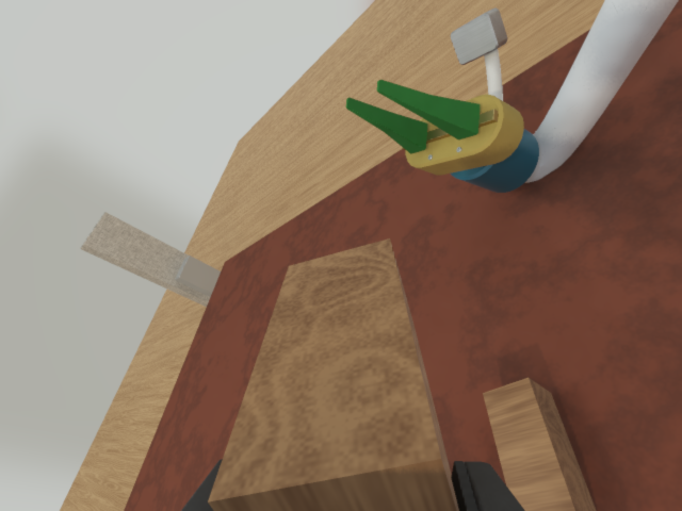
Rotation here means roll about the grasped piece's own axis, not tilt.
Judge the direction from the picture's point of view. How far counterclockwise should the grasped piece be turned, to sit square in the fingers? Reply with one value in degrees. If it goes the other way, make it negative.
-17
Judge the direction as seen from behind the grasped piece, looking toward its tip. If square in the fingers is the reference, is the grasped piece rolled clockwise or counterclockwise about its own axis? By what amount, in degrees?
Counterclockwise, 17°
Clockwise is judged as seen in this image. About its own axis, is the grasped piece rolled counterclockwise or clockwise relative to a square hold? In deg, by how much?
Counterclockwise, 17°
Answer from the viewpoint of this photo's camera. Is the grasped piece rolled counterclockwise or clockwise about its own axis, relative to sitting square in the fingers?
Counterclockwise
